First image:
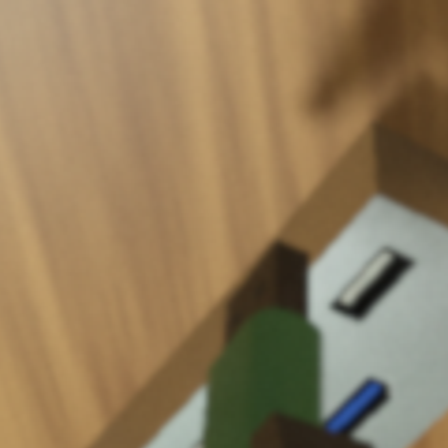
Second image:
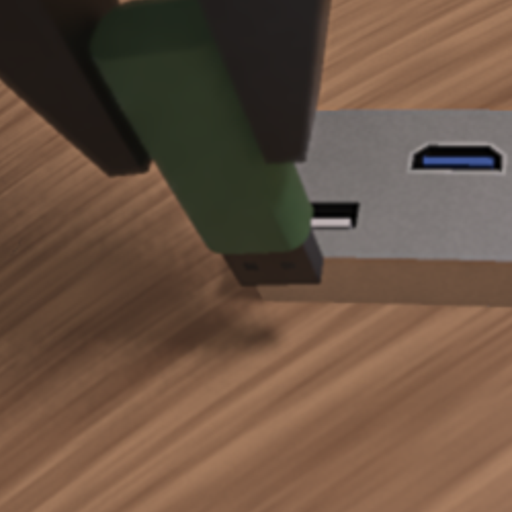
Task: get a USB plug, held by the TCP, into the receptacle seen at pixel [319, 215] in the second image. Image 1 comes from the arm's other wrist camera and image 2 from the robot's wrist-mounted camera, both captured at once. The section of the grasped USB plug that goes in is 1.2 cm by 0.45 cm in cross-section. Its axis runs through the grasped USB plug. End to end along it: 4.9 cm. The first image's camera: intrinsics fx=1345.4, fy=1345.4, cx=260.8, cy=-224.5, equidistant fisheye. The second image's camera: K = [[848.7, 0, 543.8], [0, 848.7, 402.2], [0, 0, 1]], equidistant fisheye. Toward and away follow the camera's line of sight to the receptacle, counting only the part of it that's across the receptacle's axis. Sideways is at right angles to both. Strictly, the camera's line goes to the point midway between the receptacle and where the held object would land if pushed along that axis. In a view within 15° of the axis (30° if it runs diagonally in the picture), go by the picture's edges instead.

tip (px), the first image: [267, 278]
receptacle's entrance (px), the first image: [371, 285]
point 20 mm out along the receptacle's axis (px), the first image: [377, 404]
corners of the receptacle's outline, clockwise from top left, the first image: [384, 244], [418, 261], [360, 323], [325, 308]
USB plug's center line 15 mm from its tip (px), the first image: [263, 372]
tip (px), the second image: [282, 272]
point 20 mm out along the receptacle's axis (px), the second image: [289, 137]
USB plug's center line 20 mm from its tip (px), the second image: [241, 191]
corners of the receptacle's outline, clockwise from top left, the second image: [285, 202], [360, 202], [356, 229], [279, 229]
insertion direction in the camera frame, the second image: [-0.01, 0.36, 0.93]
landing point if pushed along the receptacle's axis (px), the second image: [297, 300]
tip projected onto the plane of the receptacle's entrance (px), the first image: [269, 229]

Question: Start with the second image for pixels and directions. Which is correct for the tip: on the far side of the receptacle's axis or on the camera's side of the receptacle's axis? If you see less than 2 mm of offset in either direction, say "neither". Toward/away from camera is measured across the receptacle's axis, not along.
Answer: camera's side

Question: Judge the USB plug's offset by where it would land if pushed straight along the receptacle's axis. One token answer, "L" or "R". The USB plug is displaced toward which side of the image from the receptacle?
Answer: L

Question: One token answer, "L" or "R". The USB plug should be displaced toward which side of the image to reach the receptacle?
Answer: R

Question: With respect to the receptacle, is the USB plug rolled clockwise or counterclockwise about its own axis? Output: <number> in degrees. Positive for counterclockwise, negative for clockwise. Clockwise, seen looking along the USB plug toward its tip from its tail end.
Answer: 3

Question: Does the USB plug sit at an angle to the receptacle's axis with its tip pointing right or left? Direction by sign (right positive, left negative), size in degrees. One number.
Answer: 0

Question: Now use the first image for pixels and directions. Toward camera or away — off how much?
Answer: 9.4 mm toward the camera.

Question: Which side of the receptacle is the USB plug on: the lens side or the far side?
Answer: the lens side
